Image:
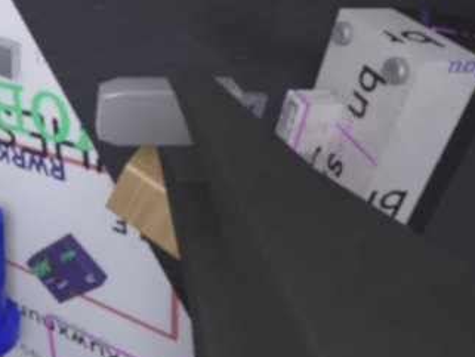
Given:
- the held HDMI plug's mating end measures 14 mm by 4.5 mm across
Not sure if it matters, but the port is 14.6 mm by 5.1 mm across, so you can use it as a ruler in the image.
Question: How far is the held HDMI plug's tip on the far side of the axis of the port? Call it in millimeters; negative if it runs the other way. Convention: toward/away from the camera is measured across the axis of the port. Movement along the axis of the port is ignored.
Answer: +4.0

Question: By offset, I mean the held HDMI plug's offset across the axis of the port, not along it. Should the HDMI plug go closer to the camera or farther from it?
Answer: Closer

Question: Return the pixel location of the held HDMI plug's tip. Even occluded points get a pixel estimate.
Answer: (259, 111)

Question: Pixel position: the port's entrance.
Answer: (286, 122)

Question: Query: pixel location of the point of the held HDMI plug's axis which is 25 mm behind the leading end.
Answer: (181, 111)

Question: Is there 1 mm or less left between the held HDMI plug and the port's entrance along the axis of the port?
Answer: no

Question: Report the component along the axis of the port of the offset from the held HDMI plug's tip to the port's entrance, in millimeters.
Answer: 6.1 mm

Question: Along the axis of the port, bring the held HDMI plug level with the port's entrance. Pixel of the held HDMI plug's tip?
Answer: (279, 111)

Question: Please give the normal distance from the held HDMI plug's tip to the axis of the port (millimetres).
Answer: 5.1 mm
